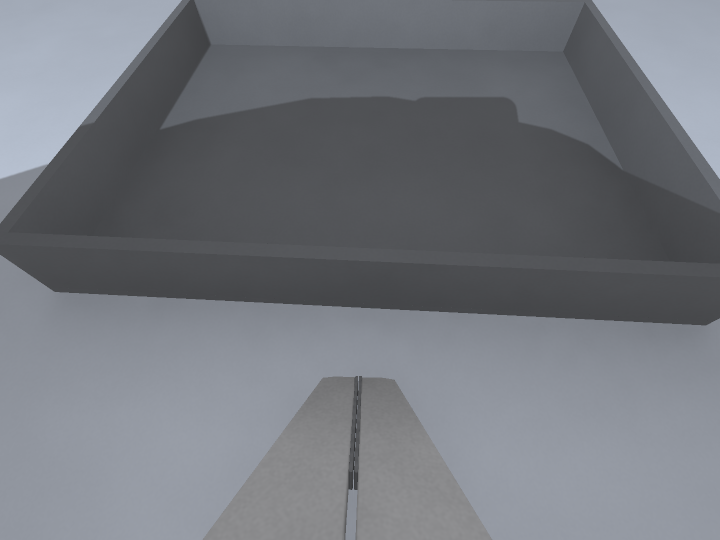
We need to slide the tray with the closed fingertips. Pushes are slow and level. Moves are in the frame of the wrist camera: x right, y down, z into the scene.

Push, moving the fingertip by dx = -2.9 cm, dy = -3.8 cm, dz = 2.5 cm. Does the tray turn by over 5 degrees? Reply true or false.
true
